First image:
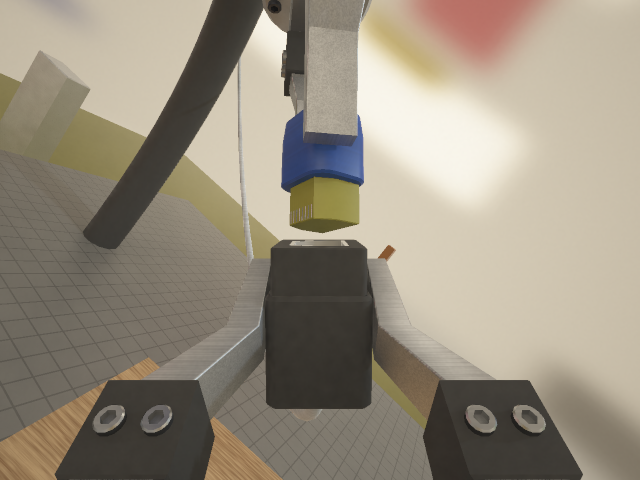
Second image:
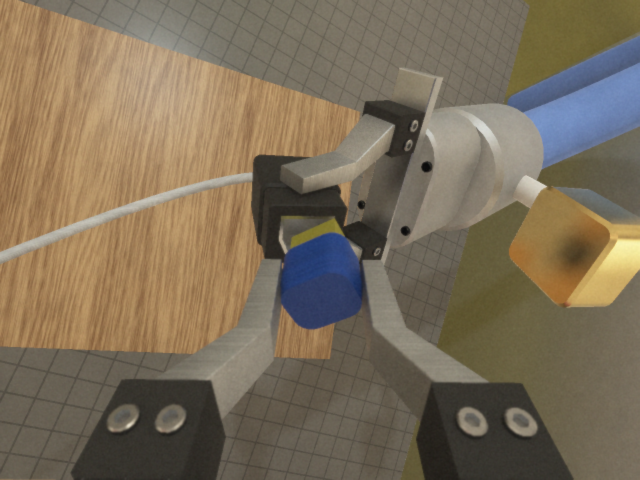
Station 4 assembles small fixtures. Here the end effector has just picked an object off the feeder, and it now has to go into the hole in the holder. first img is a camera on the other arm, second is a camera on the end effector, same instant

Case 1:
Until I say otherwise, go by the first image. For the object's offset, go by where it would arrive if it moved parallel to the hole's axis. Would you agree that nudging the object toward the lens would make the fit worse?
Yes

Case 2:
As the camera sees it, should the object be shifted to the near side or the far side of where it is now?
the far side

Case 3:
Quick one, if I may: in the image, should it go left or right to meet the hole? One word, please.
left

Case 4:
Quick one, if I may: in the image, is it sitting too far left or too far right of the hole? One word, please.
right

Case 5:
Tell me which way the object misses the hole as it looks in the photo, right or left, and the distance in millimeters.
Right, 1 millimeter

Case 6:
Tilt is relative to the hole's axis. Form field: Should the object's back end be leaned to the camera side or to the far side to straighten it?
The back end should be leaned 14.7° to the camera side.

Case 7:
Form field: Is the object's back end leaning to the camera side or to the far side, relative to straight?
The back end leans 14.7° to the far side.

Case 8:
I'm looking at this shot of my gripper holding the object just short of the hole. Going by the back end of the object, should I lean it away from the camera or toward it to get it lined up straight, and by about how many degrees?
Toward the camera, 14.7°
